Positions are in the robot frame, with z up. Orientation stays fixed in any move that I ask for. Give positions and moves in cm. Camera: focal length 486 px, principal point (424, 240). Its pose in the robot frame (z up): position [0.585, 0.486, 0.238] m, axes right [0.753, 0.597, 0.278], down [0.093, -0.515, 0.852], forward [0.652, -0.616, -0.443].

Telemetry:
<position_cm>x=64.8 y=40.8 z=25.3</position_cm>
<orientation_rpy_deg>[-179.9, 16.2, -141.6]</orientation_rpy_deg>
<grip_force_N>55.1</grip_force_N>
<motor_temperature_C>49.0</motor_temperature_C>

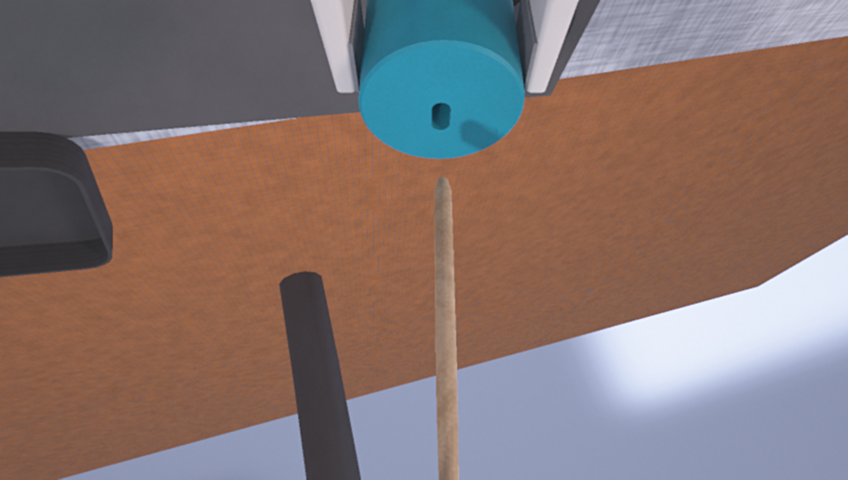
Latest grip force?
55.1 N
